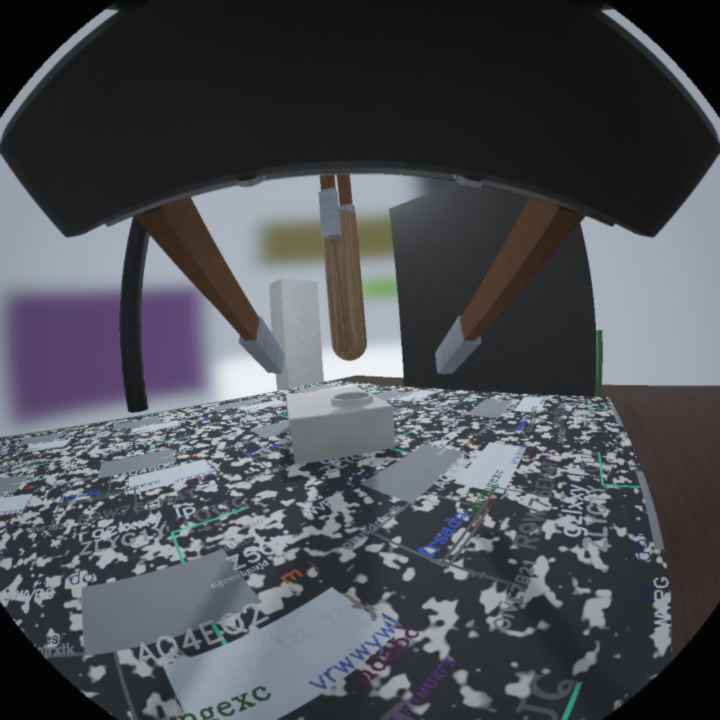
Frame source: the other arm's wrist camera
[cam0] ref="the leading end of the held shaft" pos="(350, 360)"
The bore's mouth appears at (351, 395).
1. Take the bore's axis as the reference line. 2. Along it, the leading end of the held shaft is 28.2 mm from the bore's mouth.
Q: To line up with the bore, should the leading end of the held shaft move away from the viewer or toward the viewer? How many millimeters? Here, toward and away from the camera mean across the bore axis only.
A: Hard to tell from this view: probably between 15.0 mm toward and 2.0 mm away. I'd look again from closer, or from another side.
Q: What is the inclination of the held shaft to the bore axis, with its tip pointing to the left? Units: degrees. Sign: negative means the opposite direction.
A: -1
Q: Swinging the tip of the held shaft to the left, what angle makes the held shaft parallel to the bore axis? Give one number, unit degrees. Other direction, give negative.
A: 1
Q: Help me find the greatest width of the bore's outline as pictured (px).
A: 35
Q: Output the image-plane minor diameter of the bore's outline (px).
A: 7
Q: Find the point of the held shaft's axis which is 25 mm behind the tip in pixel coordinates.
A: (348, 330)
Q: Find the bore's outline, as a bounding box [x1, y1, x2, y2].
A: [334, 391, 369, 399]
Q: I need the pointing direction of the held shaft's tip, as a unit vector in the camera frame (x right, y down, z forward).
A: [0.09, 0.99, 0.14]
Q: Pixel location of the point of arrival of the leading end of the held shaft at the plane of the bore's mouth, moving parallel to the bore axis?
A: (353, 394)
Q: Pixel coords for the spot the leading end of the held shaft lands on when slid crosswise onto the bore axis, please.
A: (349, 361)
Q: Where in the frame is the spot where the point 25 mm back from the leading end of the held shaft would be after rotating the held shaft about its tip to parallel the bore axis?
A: (348, 329)
